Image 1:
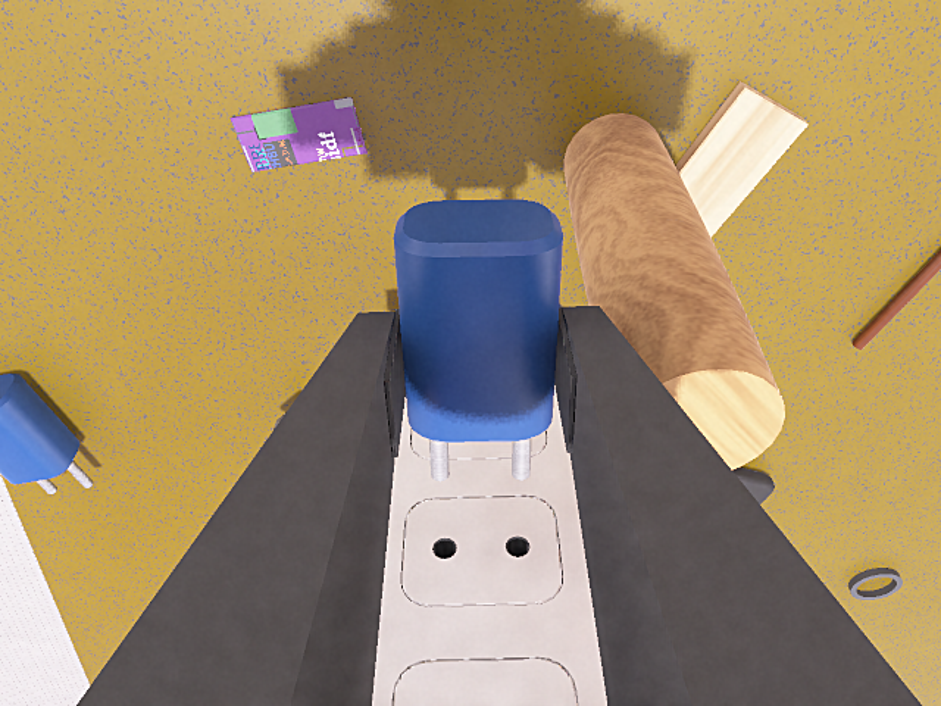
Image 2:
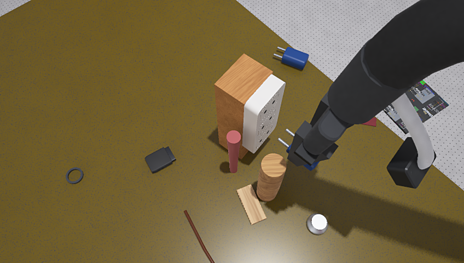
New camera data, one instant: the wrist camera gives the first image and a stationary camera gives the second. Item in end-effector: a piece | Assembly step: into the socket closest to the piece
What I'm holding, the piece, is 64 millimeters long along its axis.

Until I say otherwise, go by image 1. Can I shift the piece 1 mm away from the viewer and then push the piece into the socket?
Not yet. That move goes the wrong way. Swing the piece's back end 8.6° toward the viewer, pivoting on its tip. Move the piece 1 mm toward the viewer. Then slide it straight in.

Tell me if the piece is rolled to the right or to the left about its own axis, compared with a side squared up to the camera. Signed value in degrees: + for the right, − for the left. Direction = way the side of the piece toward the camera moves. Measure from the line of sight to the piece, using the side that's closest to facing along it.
0.6
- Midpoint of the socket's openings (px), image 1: (481, 547)
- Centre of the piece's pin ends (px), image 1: (480, 475)
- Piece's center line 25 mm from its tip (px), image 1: (479, 390)
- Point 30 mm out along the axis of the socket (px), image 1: (478, 474)
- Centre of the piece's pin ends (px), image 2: (282, 134)
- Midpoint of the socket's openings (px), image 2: (266, 122)
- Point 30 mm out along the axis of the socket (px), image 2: (283, 134)
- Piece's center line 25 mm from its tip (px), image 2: (295, 144)
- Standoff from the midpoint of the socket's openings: 28 mm
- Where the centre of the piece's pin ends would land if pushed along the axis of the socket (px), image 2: (266, 123)
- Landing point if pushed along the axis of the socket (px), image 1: (482, 543)
